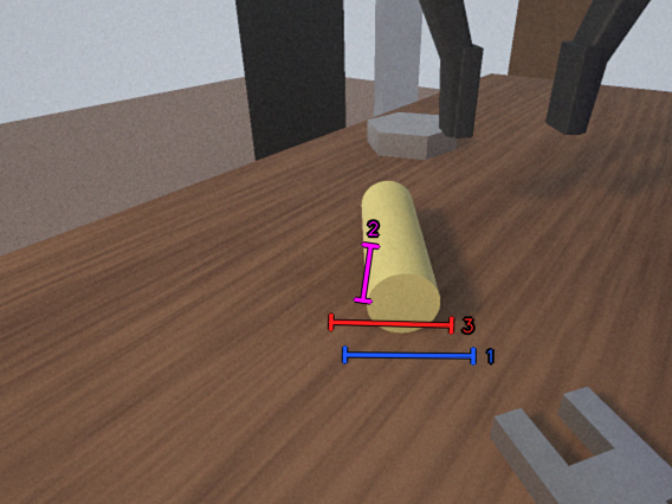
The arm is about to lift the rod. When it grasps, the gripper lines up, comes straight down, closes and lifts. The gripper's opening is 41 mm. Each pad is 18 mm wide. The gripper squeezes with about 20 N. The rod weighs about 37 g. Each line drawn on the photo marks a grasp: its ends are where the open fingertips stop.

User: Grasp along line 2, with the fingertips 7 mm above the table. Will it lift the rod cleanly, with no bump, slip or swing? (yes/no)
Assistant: no
